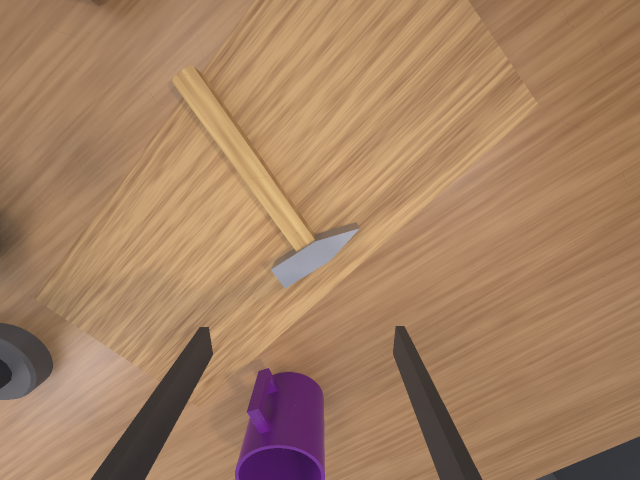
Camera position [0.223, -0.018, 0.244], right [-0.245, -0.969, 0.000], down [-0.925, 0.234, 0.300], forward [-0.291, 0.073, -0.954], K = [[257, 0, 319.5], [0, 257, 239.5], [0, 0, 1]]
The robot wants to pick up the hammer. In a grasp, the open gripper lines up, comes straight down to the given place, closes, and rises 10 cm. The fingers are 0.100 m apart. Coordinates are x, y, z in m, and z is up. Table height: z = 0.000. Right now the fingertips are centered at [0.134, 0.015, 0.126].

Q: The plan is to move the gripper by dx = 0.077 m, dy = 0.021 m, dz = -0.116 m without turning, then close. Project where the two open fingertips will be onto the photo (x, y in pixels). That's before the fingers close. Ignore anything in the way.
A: [209, 188] and [321, 187]

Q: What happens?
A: It's held firmly, and lifts cleanly.
